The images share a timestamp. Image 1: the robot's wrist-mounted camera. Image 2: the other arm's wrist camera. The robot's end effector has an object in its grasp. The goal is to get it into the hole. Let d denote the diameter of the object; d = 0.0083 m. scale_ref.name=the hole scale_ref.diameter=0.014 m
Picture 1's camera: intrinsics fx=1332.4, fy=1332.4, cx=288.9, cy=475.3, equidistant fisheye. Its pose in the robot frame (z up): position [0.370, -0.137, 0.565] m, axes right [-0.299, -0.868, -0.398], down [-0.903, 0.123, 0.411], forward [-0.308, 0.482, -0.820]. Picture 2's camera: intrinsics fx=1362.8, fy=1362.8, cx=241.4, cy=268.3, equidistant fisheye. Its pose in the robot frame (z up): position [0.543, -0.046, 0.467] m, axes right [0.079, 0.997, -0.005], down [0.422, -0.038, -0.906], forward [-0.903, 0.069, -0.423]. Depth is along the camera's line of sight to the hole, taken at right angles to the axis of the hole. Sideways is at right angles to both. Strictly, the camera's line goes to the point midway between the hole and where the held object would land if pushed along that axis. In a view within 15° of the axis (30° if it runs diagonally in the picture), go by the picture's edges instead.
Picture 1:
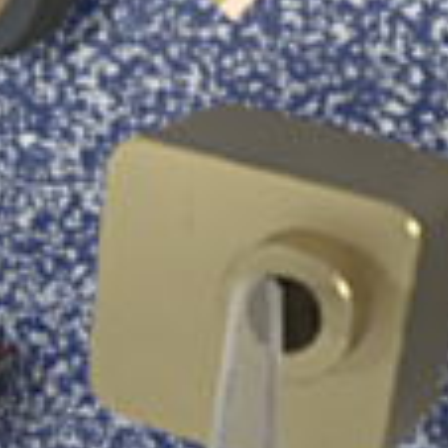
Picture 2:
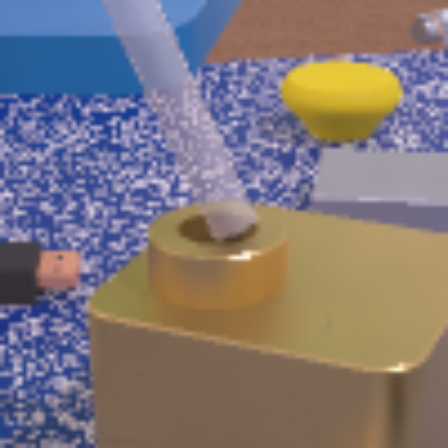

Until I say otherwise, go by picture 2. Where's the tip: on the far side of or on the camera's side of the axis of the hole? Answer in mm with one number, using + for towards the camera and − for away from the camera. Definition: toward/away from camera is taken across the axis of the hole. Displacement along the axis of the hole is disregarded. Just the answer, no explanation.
+3.9
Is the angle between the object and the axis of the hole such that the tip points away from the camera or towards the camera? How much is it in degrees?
4 deg towards
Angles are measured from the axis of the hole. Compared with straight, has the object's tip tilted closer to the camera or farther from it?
Closer to the camera.
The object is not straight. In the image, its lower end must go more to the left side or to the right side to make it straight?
left
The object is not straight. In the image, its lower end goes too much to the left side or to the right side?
right
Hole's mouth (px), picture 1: [283, 314]
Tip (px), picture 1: [257, 298]
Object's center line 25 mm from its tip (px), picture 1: [253, 347]
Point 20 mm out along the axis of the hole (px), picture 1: [231, 355]
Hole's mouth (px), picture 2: [217, 228]
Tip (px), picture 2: [234, 227]
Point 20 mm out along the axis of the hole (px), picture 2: [216, 119]
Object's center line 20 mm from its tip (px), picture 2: [186, 122]
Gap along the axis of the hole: 1.9 mm
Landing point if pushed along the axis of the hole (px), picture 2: [234, 237]
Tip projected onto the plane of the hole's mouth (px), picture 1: [262, 294]
